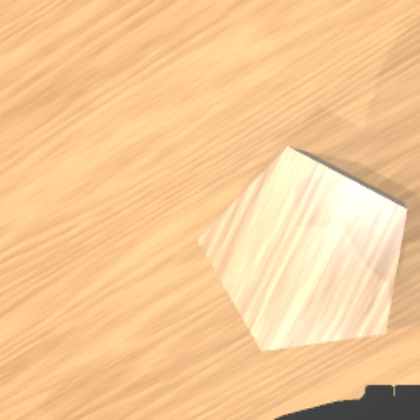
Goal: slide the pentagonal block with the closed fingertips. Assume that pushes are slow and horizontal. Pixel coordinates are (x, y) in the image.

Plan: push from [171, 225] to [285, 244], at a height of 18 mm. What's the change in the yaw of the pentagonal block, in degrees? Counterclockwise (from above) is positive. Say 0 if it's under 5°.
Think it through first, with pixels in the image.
In the image, it goes mostly right.
The center of mass is at [316, 249].
The push's line passes through the center of mass.
Pushing right, through the center of mass, slides it with almost no turn.
Answer: 0
